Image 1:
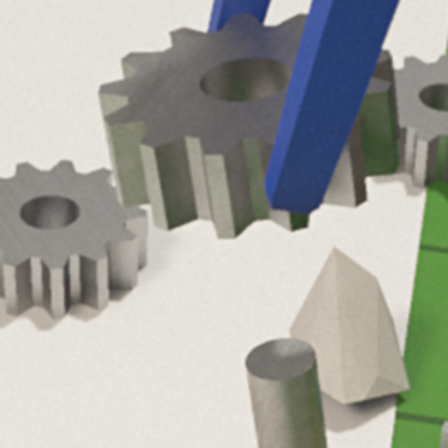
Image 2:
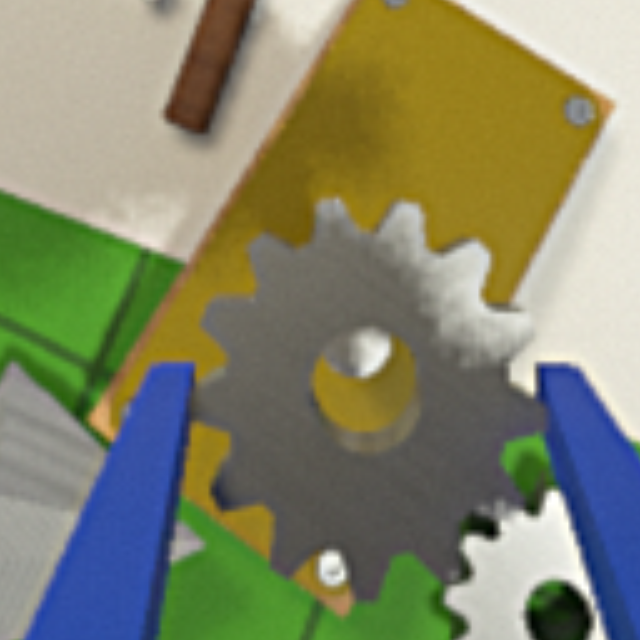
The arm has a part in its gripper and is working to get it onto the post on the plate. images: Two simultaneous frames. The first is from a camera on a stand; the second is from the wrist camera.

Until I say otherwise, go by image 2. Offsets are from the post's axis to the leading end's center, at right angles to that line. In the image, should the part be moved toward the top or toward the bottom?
Top
